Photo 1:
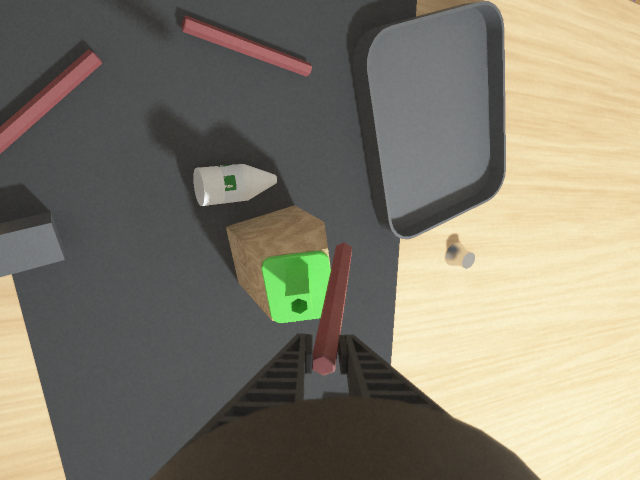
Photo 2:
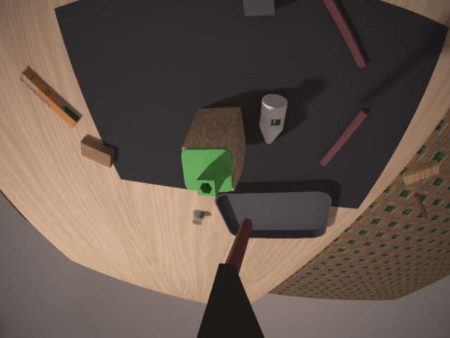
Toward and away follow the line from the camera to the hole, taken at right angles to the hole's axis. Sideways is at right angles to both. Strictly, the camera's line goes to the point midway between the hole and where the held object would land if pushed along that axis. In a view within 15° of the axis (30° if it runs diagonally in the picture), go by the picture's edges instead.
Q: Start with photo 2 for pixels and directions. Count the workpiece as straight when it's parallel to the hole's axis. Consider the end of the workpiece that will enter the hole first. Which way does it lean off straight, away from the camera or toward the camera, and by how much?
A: Away from the camera, 9°
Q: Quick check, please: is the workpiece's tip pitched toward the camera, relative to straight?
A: No
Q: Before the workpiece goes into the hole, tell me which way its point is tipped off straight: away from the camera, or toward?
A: Away
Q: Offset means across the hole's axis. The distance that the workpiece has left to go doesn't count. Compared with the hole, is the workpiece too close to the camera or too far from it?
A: Too far
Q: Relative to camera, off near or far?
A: Far
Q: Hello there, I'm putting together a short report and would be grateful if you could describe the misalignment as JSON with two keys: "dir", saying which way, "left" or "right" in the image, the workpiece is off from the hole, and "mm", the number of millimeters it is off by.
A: {"dir": "right", "mm": 39.8}
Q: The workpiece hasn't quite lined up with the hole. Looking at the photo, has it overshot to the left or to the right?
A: It has overshot to the right.
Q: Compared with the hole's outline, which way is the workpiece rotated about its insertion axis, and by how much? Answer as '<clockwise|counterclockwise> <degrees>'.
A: clockwise 9
